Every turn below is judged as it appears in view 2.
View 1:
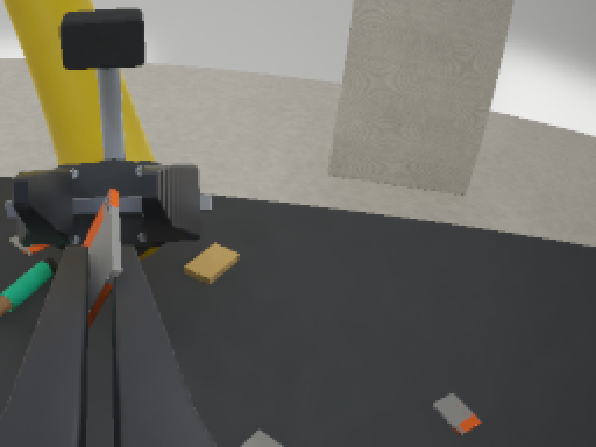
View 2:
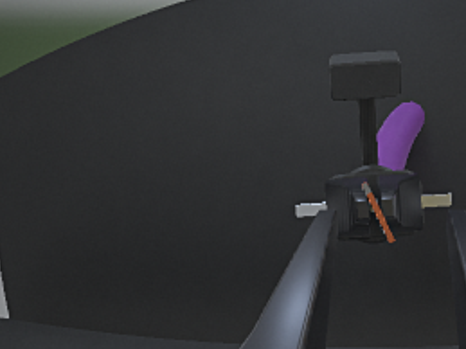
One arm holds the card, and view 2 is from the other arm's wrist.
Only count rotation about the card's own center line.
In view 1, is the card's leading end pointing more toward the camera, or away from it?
away

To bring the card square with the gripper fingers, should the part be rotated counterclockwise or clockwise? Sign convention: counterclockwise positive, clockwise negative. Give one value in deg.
-22.0

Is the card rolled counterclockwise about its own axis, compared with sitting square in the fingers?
yes
